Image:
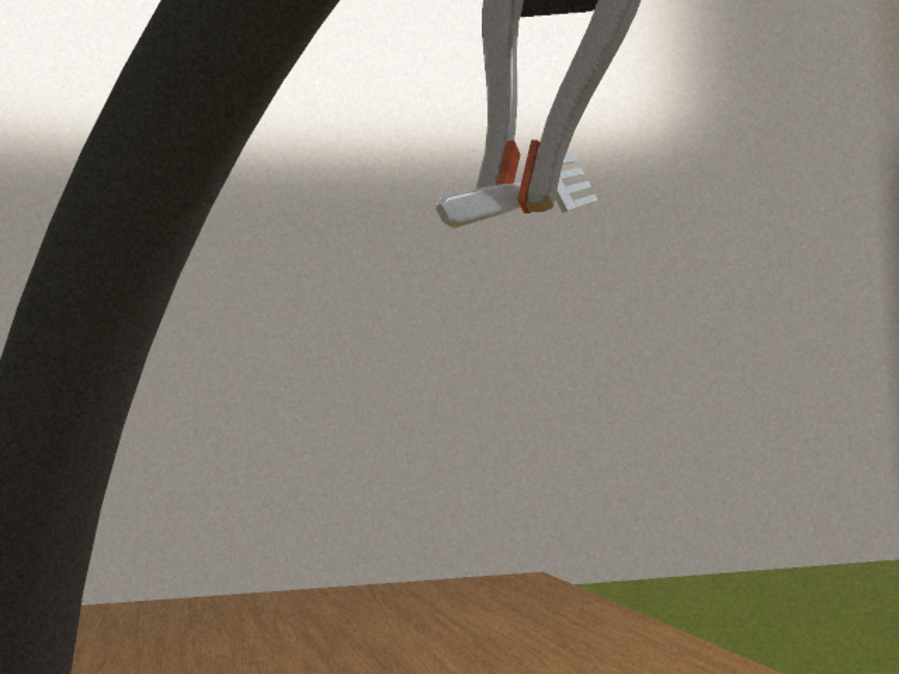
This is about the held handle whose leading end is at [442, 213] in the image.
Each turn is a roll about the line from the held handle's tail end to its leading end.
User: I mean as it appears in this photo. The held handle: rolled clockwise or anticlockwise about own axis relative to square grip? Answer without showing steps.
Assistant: Anticlockwise
